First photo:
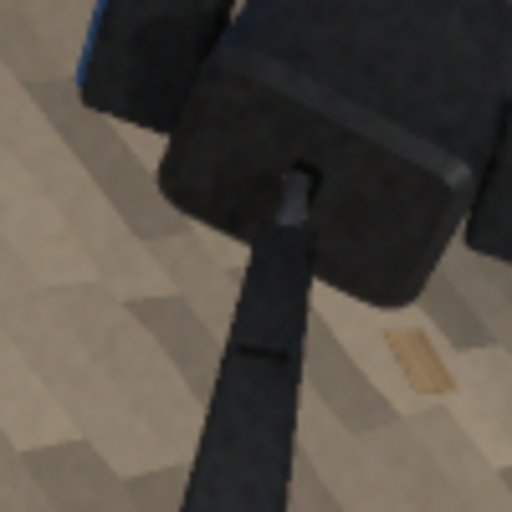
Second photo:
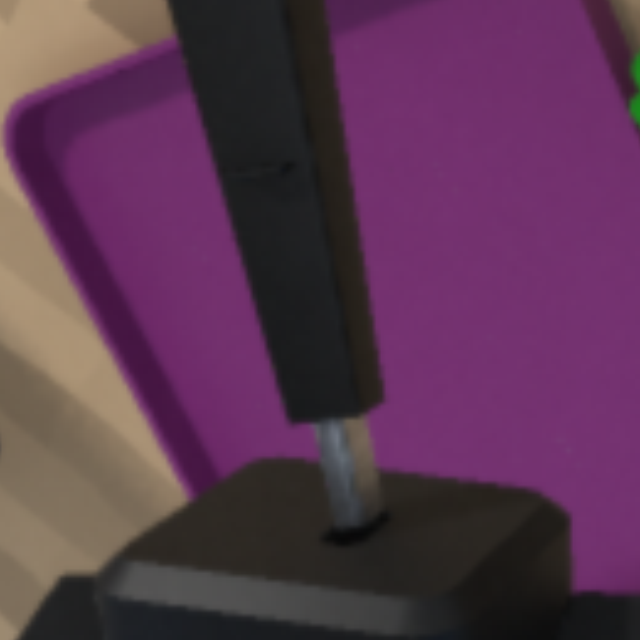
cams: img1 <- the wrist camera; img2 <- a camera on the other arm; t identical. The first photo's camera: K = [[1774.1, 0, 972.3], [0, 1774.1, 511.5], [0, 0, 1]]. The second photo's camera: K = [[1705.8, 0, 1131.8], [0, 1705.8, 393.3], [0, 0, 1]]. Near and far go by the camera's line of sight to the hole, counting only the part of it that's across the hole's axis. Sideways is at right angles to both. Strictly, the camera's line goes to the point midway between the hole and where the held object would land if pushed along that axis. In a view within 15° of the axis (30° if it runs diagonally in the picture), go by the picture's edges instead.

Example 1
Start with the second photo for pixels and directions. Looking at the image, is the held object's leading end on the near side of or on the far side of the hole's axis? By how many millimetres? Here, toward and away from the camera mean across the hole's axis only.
0.0 mm

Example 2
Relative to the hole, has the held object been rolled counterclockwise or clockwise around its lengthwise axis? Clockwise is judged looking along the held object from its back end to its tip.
counterclockwise

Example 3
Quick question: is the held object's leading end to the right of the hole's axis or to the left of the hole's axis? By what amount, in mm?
right, 0.3 mm

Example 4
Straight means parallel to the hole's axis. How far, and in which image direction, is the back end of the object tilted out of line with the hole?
6° to the left

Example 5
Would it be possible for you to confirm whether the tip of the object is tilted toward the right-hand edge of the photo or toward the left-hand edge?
It is tilted toward the right-hand edge.

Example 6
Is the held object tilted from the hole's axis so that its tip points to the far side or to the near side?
near side

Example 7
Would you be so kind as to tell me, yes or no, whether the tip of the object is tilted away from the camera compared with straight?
No
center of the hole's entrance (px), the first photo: [300, 185]
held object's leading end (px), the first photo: [295, 189]
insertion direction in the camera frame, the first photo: [-0.02, -0.65, 0.76]
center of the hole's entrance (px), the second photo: [357, 526]
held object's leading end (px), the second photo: [360, 517]
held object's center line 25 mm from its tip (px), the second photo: [277, 132]
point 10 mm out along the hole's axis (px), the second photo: [342, 384]
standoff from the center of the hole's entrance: 0.6 mm
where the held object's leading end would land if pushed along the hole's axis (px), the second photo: [361, 525]
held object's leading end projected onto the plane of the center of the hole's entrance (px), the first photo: [297, 186]

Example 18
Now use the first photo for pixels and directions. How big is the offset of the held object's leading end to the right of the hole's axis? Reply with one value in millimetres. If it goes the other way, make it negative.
-0.2

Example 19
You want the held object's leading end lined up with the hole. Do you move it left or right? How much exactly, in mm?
right, 0.2 mm
